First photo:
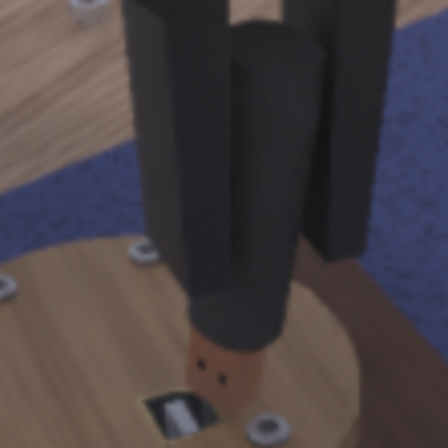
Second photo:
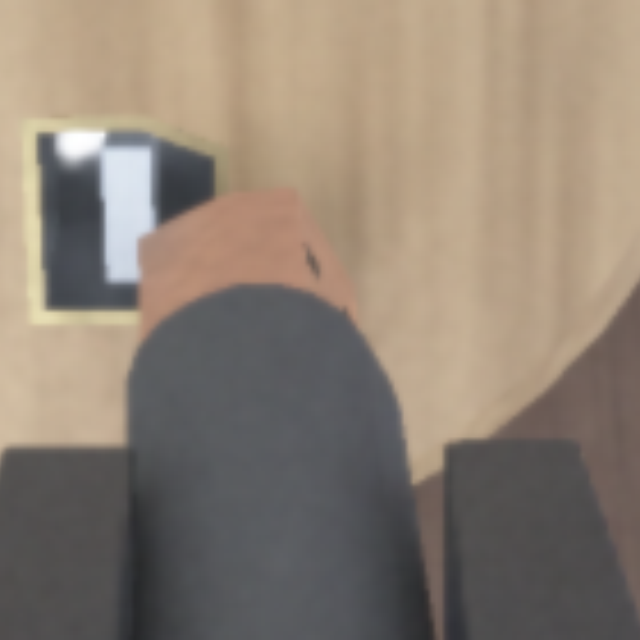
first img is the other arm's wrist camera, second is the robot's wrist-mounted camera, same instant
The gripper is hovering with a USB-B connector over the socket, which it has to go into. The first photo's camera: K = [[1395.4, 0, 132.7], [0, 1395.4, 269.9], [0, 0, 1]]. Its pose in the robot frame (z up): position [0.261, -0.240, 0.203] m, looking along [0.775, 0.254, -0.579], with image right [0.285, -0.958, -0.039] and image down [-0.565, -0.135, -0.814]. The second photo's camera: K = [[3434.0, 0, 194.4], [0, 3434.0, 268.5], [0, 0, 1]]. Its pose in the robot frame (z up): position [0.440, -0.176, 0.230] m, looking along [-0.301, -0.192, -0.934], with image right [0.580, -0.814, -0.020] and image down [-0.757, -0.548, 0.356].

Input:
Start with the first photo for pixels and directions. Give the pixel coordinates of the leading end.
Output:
[226, 388]
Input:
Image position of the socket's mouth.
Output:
[182, 412]
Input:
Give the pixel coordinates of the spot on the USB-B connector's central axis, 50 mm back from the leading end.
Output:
[268, 60]
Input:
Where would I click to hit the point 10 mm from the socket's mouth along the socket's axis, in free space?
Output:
[181, 352]
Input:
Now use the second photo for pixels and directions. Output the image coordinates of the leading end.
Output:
[251, 267]
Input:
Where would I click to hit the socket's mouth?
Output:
[127, 221]
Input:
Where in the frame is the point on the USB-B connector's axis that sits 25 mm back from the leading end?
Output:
[277, 574]
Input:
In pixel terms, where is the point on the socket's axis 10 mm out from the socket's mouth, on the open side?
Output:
[118, 300]
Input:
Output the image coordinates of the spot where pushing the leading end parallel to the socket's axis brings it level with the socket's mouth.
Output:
[252, 243]
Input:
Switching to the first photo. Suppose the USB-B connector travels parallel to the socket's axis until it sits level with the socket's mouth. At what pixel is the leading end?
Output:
[226, 407]
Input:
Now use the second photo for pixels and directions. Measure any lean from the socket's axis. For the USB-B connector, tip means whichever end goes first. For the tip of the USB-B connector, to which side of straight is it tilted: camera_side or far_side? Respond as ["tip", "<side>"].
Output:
["tip", "camera_side"]
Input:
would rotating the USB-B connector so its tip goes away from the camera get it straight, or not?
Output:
yes
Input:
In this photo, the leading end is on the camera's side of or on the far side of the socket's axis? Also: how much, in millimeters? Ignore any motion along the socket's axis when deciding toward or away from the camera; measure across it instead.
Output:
Far side, 0.7 mm
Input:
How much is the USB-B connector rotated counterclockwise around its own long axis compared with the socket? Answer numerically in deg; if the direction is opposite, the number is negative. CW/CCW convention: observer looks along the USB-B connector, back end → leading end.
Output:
28
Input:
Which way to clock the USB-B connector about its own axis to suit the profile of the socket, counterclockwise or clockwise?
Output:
Clockwise
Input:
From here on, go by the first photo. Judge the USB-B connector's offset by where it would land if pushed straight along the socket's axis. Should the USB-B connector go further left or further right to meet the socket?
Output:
left
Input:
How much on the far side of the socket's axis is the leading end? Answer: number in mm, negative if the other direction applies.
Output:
1.1
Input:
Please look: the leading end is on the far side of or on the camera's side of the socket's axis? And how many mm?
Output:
Far side, 1.1 mm
